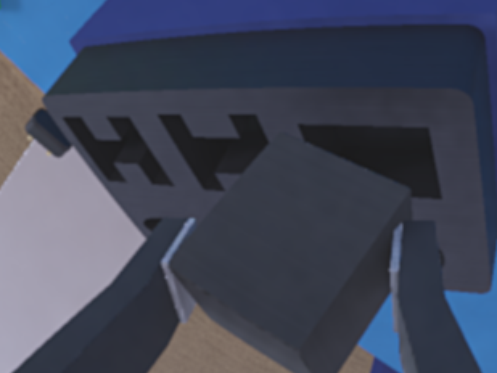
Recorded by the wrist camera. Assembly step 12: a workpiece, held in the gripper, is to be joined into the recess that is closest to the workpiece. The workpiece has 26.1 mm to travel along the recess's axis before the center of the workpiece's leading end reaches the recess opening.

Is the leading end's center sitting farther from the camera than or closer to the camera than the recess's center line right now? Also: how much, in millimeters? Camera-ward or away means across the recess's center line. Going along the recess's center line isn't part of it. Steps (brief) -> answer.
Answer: Leading end at [350, 193], recess at [371, 163]
Gap along the axis ≈ 26.1 mm
Pushed straight in, it lands at [373, 126]
Its miss has a component of 35.3 px closer to the camera
Scale that way ≈ 2.06 px/mm
Offset = 35.3 / 2.06 = 17.1 mm
Answer: 17.1 mm closer
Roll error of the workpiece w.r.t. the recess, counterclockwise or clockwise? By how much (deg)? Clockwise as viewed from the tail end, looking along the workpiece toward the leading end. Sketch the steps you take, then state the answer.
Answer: Across its leading end, its midline runs from [294, 167] to [412, 222]
Matched to the recess, that would run from [297, 173] to [411, 217]
So it's rolled about 8° clockwise
Answer: 8° clockwise
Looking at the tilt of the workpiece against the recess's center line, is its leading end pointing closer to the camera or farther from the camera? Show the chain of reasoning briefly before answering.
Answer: If it were straight, the workpiece would be seen about 55° from end-on
It's seen about 64° from end-on
Its tail end leans 64 - 55 = 9° farther from the camera, so its leading end points closer to the camera
Answer: Closer
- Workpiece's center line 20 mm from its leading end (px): [308, 249]
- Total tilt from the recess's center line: 19°
